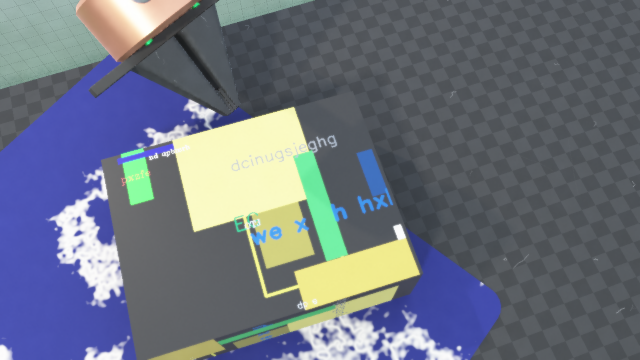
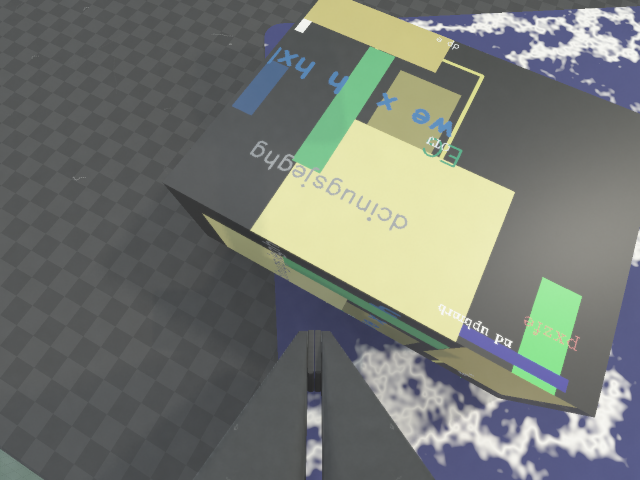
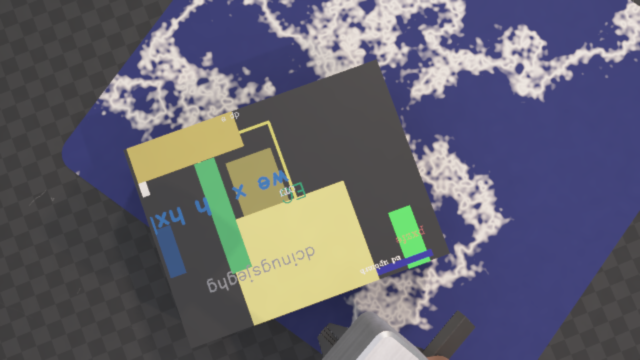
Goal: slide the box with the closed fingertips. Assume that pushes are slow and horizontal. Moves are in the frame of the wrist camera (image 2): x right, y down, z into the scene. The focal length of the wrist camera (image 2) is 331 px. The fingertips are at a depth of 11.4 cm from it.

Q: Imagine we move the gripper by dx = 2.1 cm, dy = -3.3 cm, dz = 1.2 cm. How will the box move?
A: It slides along with almost no turn.
